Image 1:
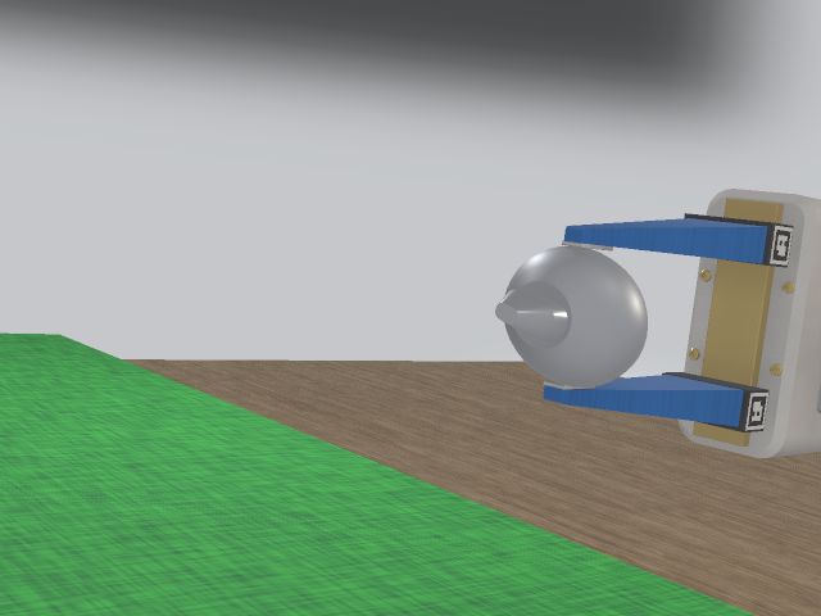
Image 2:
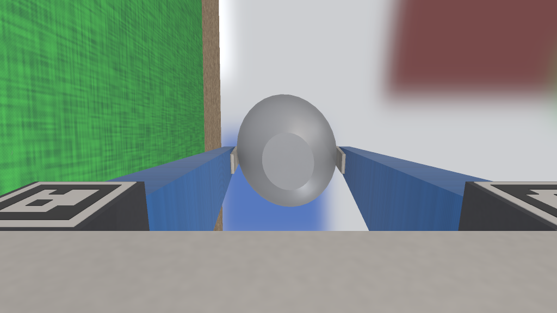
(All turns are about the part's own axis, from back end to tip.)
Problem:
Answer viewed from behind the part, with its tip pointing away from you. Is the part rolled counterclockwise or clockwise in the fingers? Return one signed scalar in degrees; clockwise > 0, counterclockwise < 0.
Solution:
-15

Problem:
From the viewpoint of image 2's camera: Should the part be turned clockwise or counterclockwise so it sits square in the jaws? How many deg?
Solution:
15° clockwise

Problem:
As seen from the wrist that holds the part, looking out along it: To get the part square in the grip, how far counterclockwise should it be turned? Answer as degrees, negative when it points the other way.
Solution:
-15

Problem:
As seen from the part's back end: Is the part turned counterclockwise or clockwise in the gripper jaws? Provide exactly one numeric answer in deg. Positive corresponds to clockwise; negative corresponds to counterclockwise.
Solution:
-15
